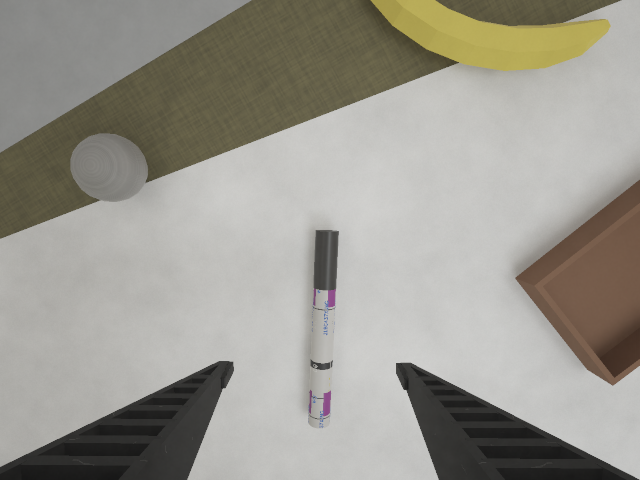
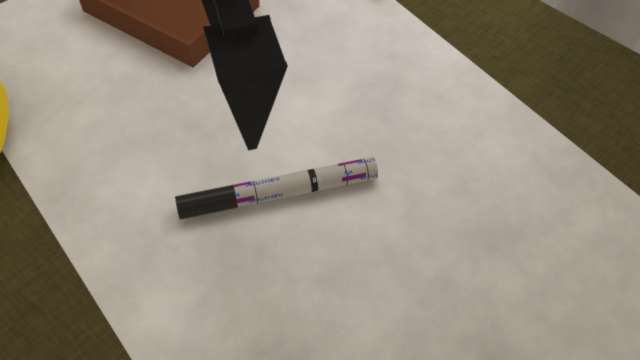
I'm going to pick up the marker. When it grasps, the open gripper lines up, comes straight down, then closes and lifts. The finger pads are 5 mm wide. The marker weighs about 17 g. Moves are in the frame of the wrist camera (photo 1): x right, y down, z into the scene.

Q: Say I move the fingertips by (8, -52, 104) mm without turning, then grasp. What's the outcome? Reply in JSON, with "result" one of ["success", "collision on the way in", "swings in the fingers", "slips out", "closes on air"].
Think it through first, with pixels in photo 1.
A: Open fingertips: (279, 241) and (376, 242)
Their height above the table: 4 mm
Way in: clear.
The fingers overlap it by 12 mm from their tips.
Width at the pads: 16 mm
Once gripped, the pads press on it head-on.
Weight: about 17 g
Center of mass: (323, 328), 62 mm horizontally from the middle of where it's gripped
The pads can hold that.
Answer: {"result": "success"}

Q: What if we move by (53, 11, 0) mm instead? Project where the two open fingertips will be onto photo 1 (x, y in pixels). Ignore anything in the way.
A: (360, 392) and (521, 393)

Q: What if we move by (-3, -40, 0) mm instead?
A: (226, 270) and (388, 272)
